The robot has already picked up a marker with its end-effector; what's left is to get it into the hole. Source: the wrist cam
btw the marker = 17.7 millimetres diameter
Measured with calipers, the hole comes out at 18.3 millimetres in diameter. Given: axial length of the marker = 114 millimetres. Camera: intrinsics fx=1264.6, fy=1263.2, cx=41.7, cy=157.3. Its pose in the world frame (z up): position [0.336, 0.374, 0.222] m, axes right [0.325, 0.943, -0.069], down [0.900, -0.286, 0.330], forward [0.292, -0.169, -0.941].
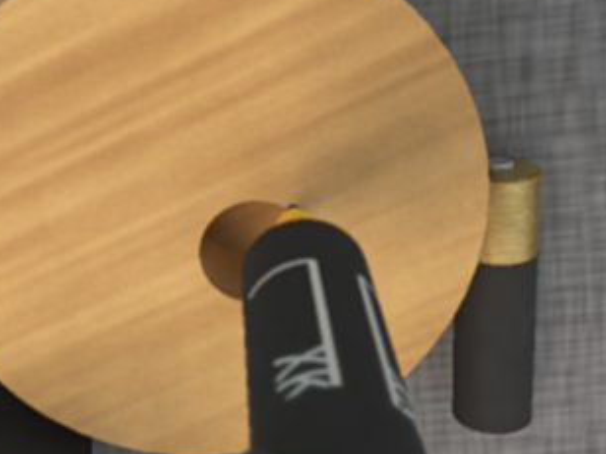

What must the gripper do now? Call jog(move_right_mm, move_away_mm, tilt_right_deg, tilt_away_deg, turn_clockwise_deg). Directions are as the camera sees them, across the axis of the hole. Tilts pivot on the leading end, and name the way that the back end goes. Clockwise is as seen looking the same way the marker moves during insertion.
jog(-7.7, 5.8, 3, 3, 0)
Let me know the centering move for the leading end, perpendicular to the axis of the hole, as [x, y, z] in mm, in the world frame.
[5.6, -7.9, 0.0]
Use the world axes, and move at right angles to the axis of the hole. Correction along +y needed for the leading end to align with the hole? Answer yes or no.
No
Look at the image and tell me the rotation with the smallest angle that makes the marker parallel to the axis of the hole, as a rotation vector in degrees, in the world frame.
[-3, 3, 0]
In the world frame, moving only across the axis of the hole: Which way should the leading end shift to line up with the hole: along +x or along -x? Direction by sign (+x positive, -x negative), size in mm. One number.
5.6
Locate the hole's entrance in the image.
(254, 252)
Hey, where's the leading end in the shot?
(292, 209)
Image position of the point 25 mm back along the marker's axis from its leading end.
(302, 266)
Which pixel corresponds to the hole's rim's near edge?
(240, 202)
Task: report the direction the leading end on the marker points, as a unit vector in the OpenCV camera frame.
[0.13, -0.29, 0.95]
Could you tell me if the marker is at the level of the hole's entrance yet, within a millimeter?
Yes
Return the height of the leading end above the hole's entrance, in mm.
0.2
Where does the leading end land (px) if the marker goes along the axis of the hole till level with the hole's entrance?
(292, 208)
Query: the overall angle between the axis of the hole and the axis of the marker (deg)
4
